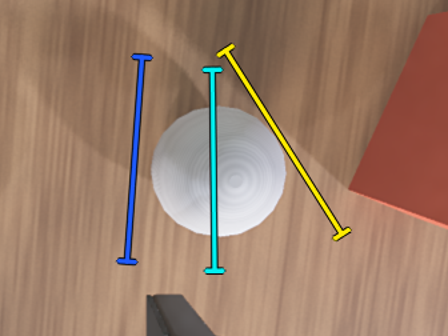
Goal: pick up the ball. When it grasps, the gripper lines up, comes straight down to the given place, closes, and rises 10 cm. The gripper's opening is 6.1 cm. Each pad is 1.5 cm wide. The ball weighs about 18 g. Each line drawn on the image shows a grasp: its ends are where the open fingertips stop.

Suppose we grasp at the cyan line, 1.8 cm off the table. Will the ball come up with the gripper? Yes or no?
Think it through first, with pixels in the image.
Open fingertips: (212, 69) and (214, 270)
Way in: clear.
The fingers overlap it by 2.1 cm from their tips.
Width at the pads: 3.7 cm
Once gripped, the pads press on it head-on.
Weight: about 18 g
Center of mass: (216, 170), 0.1 cm horizontally from the middle of where it's gripped
The pads can hold that.
Answer: Yes
